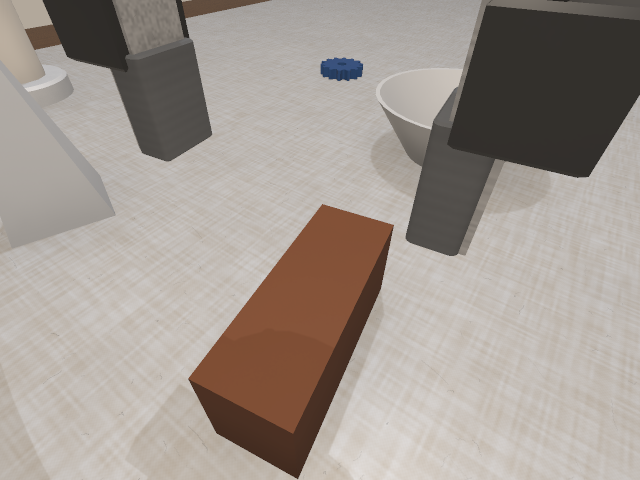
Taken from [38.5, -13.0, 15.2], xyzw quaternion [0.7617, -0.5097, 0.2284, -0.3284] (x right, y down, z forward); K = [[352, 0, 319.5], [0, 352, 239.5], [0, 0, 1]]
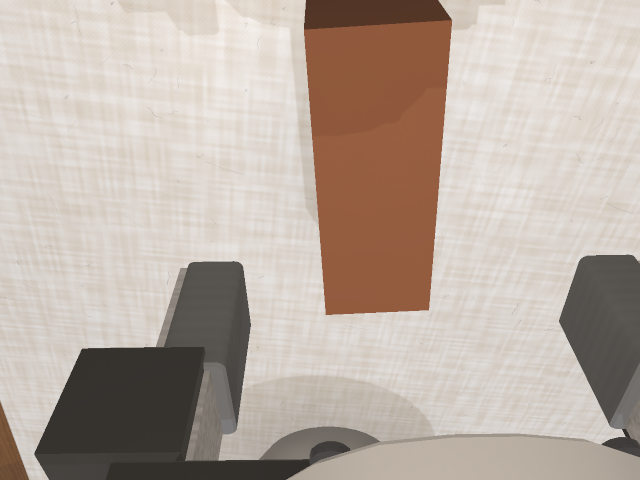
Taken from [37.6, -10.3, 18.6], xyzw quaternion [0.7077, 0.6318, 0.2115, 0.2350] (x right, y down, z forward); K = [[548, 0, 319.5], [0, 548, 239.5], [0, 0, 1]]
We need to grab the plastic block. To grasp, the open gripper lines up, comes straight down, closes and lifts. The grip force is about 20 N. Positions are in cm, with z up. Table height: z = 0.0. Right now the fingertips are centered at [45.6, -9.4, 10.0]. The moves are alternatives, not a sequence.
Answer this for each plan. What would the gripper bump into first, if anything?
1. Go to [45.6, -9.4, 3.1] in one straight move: Nothing
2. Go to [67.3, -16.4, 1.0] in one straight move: The bowl
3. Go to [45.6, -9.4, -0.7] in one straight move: The plastic block
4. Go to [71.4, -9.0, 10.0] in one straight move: Nothing
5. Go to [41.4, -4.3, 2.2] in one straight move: The plastic block
